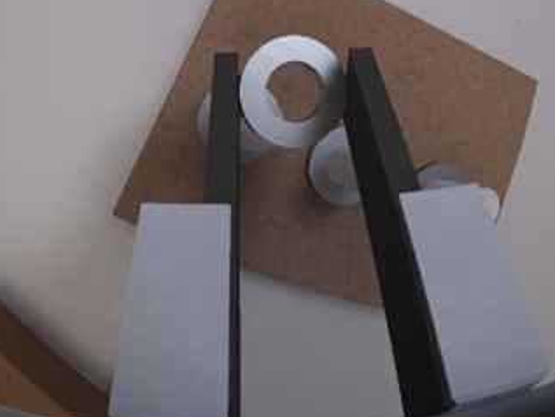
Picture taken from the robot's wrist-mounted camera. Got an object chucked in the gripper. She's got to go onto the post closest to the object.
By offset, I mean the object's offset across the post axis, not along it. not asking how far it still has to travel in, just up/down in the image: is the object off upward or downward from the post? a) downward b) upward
b
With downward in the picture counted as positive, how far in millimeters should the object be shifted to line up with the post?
+9 mm
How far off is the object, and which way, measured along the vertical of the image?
9 mm toward the top
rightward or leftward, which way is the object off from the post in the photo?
rightward
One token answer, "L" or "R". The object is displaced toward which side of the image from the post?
R
